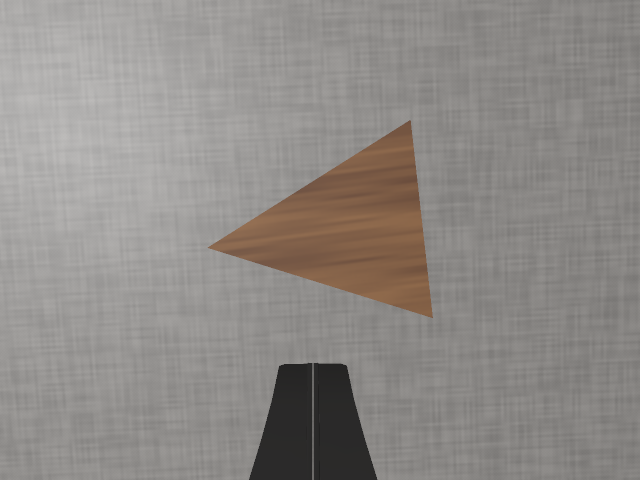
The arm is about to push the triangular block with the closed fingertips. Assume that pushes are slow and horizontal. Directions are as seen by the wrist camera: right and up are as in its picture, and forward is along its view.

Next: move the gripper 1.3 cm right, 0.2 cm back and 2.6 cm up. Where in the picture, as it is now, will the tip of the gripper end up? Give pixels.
(371, 257)

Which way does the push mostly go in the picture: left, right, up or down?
up

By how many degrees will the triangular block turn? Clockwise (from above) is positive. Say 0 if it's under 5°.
-22
